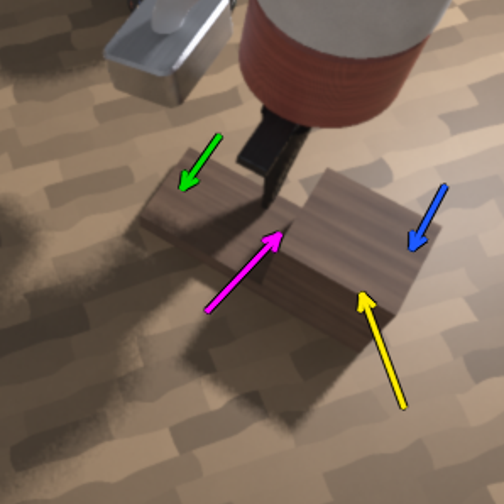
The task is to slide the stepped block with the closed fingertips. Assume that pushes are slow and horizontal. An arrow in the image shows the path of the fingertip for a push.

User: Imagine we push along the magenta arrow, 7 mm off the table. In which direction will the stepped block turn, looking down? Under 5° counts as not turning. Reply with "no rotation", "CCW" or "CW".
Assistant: CW
